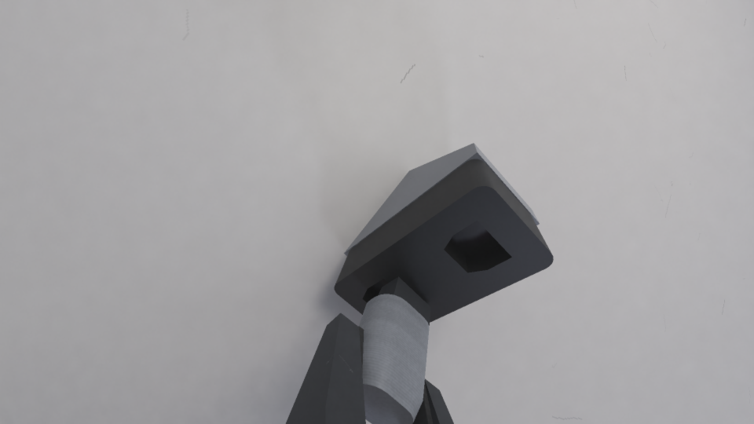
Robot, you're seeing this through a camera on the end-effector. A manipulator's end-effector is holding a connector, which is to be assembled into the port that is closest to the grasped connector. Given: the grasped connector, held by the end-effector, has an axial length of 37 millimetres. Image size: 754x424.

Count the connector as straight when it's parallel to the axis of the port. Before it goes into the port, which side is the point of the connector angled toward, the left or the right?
It's angled toward the right.

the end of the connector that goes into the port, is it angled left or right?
right

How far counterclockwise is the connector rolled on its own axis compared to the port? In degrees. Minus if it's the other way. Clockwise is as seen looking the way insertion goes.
1

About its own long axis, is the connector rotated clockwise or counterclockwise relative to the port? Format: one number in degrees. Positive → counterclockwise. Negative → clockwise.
1

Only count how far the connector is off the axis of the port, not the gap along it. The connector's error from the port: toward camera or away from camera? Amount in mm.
Toward camera, 2.9 mm.

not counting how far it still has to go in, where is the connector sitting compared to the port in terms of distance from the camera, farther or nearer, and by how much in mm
nearer, 2.9 mm

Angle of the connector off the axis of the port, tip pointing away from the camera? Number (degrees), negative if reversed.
2

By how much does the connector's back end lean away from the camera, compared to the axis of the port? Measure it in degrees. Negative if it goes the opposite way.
-2
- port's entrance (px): (386, 300)
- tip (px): (400, 299)
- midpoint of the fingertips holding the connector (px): (385, 356)
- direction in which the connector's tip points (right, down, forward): [0.25, -0.45, 0.86]
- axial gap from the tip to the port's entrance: 0.7 mm
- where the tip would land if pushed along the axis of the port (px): (401, 298)
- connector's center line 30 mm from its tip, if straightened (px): (388, 385)
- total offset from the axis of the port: 5.9 mm
